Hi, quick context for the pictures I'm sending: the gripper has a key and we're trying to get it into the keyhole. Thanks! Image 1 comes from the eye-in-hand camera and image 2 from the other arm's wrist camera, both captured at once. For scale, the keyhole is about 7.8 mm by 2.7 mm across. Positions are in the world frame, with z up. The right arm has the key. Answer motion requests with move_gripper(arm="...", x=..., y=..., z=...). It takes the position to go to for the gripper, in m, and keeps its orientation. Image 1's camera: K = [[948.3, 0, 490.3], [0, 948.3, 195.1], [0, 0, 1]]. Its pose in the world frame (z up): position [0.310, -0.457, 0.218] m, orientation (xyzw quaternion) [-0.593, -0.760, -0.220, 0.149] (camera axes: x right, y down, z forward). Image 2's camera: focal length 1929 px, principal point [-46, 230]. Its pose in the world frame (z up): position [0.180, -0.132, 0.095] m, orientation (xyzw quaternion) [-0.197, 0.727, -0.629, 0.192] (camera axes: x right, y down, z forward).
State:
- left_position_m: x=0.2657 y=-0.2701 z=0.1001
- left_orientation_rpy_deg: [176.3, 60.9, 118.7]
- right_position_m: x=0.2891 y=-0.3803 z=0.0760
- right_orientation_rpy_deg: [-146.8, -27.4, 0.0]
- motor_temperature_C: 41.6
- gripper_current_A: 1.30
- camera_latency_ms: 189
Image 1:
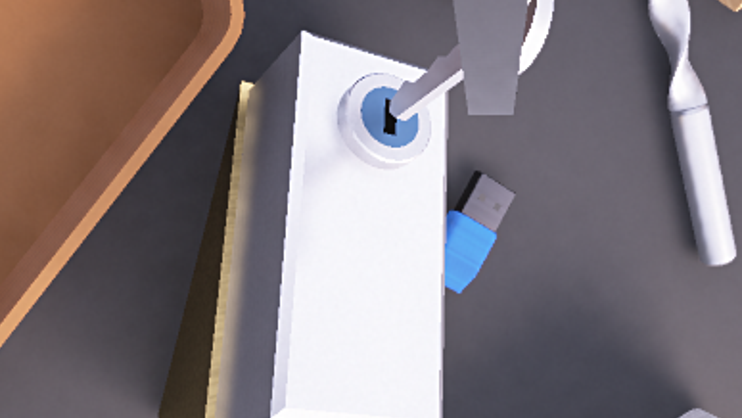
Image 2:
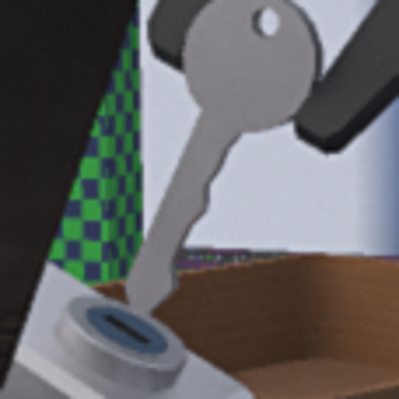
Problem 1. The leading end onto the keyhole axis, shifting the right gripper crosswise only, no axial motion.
move_gripper(arm="right", x=0.2895, y=-0.3796, z=0.0762)
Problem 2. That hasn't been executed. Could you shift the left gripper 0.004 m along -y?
move_gripper(arm="left", x=0.2657, y=-0.2741, z=0.1001)
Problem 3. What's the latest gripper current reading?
1.30 A
